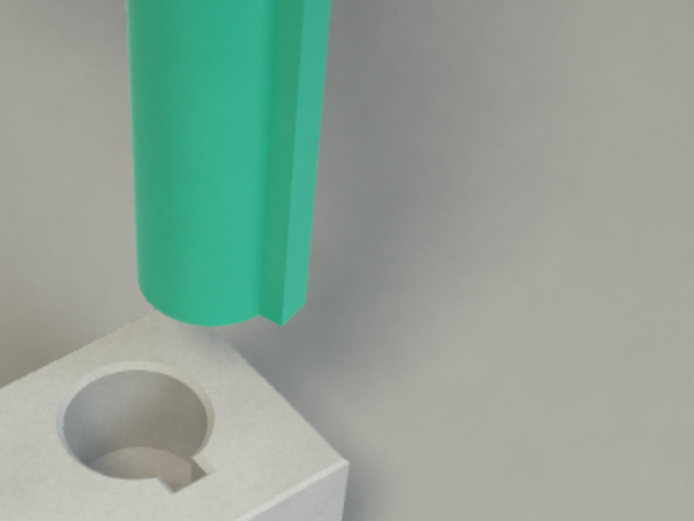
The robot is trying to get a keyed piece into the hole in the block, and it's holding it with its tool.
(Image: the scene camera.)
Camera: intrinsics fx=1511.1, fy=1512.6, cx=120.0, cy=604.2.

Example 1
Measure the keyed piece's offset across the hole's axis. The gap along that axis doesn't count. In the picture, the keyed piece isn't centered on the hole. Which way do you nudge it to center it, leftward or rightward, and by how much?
Leftward, 11.4 mm
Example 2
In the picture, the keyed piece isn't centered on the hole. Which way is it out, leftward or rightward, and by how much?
Rightward, 11.4 mm
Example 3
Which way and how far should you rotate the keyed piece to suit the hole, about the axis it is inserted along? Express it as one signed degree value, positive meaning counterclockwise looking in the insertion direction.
-17°
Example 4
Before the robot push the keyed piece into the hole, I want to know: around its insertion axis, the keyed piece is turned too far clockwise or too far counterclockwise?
Too far counterclockwise
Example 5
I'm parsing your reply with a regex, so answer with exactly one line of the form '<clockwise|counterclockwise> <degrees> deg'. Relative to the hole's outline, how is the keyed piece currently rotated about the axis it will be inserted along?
counterclockwise 17 deg
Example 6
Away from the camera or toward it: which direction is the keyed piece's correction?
Toward the camera.
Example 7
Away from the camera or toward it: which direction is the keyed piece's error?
Away from the camera.
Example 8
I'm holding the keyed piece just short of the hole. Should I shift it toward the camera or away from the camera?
I should shift it toward the camera.
